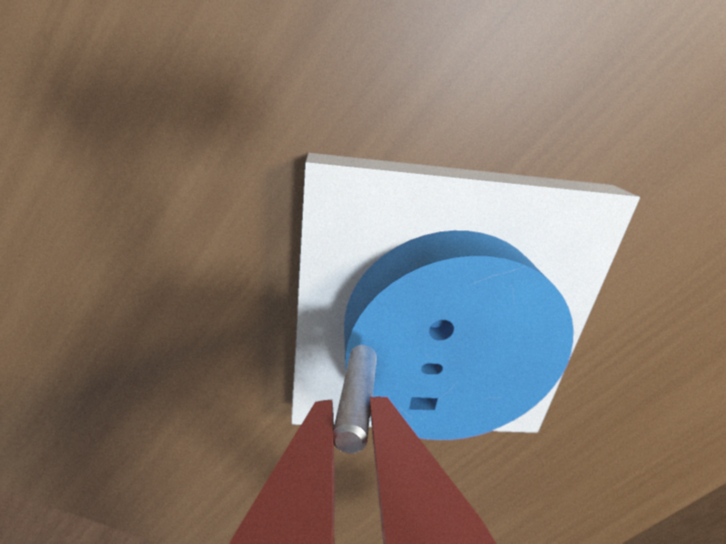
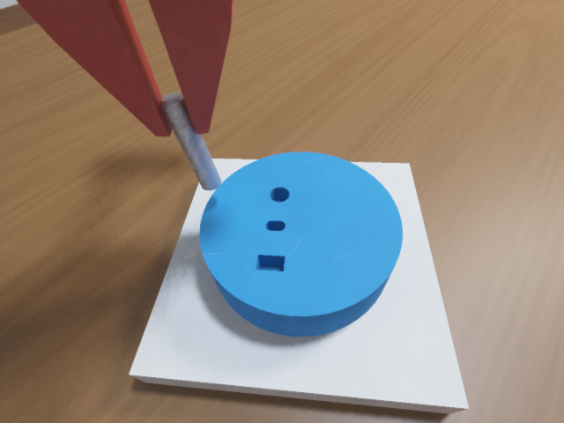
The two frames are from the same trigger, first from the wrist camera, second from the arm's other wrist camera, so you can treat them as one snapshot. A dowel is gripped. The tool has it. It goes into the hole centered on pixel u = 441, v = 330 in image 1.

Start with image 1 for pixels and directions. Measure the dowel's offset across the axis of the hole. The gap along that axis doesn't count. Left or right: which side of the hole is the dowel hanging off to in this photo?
left
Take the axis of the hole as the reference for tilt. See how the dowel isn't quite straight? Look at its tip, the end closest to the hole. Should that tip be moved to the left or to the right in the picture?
Left
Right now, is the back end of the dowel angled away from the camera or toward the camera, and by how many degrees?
Toward the camera, 9 degrees
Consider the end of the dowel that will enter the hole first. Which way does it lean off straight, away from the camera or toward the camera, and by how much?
Away from the camera, 9°
